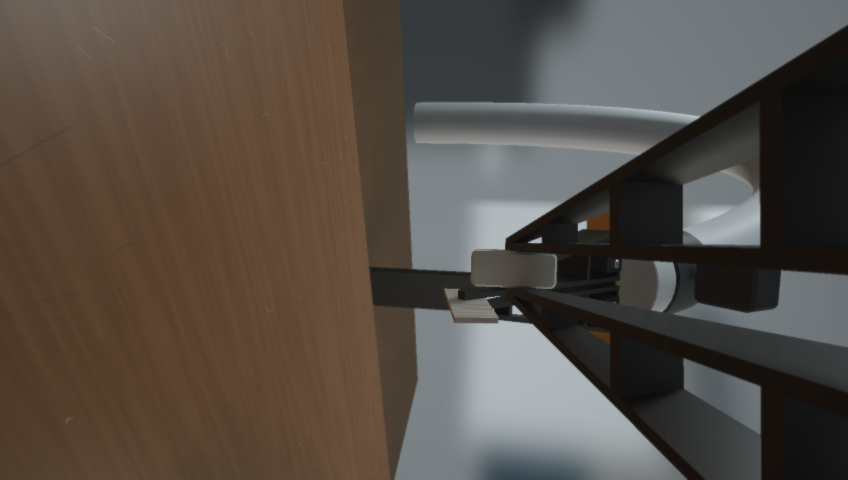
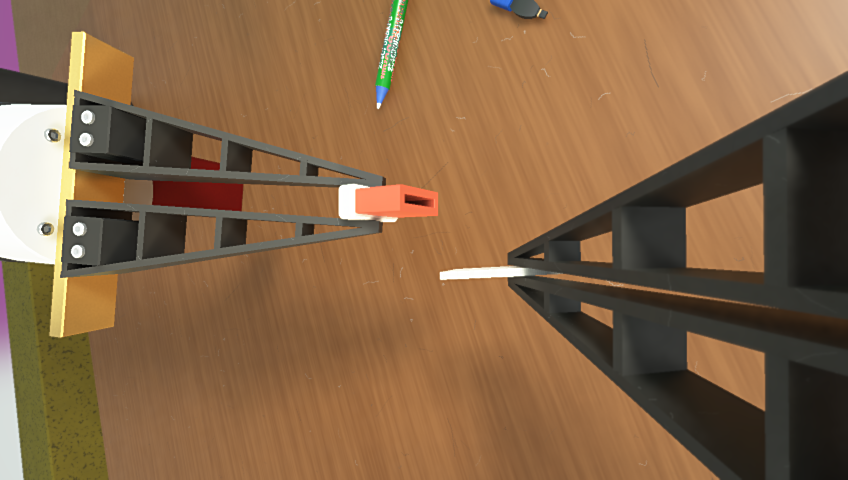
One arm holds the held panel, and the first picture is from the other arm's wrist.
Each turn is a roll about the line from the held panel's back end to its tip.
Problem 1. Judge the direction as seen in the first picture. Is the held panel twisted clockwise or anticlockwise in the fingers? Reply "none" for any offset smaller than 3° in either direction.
none
